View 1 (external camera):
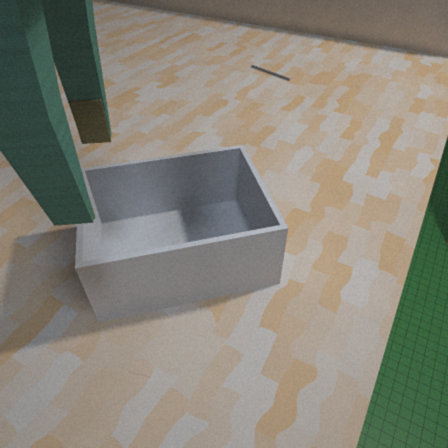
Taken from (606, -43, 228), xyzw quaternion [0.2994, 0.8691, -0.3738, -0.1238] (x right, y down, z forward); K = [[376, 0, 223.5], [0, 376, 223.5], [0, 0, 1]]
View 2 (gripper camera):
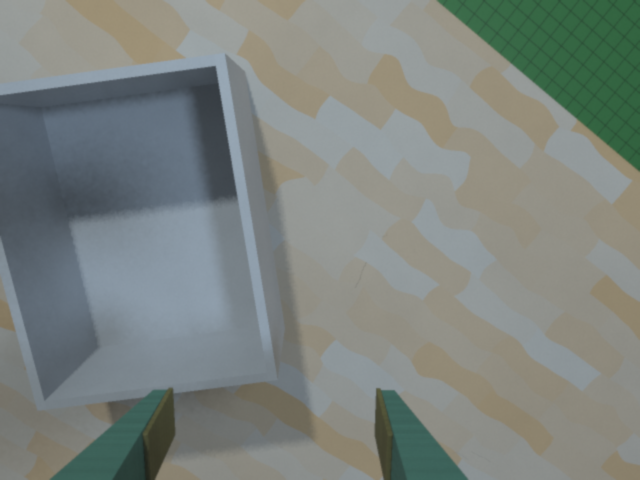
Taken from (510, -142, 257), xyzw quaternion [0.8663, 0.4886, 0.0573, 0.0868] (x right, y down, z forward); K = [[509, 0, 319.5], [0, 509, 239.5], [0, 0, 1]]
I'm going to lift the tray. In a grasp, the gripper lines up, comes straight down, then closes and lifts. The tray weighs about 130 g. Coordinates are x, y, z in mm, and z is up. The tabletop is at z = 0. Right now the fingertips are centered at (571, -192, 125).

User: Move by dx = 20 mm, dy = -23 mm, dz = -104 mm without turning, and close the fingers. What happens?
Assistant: A finger hits the tray on the way in.

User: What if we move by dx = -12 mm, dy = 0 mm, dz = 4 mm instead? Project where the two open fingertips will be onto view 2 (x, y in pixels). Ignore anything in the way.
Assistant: (145, 384) and (354, 385)
